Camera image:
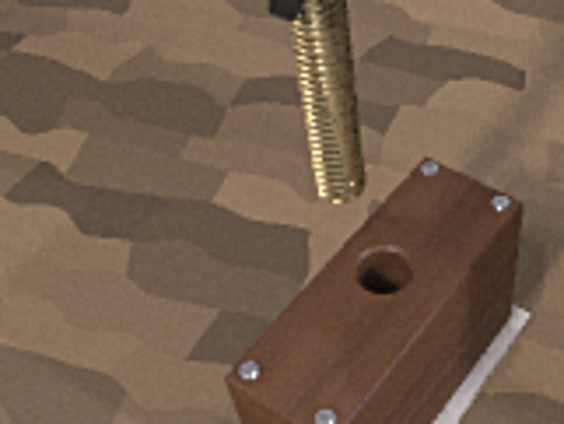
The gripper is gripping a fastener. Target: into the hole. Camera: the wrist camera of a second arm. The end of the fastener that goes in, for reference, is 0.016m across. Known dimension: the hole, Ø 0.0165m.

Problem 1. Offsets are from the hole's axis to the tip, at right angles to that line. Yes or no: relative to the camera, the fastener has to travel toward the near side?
Yes

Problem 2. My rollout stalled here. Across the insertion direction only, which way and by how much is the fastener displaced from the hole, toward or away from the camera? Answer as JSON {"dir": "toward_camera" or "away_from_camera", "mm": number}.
{"dir": "away_from_camera", "mm": 26.7}

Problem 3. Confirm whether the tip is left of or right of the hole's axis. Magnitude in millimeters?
left, 10.4 mm
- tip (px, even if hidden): x=341, y=186
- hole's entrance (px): x=383, y=269
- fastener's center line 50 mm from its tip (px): x=324, y=63
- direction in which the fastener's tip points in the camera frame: [-0.02, 0.57, 0.82]
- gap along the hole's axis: 9.8 mm
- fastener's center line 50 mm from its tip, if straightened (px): x=328, y=61
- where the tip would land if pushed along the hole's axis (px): x=343, y=206
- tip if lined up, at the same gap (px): x=382, y=249
